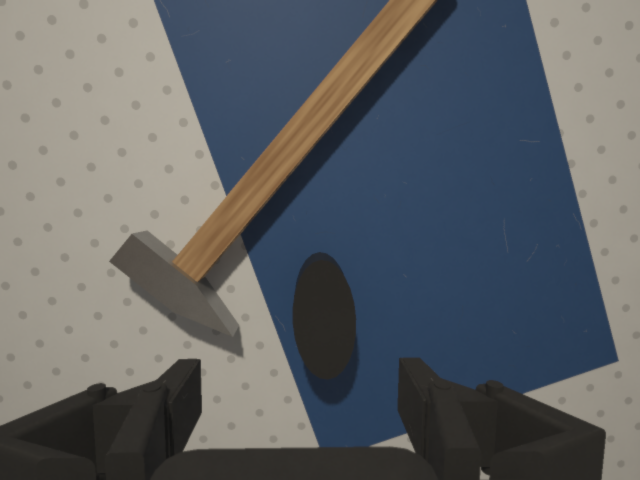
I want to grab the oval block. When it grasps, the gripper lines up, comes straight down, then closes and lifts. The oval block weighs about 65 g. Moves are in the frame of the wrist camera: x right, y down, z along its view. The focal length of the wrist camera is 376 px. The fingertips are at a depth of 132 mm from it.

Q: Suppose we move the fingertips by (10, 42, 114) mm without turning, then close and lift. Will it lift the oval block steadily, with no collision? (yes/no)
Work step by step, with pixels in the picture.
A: Open fingertips: (271, 382) and (377, 381)
Their height above the table: 18 mm
Way in: clear.
The fingers overlap it by 15 mm from their tips.
They only catch its edge, so the first finger pushes it aside.
Answer: no
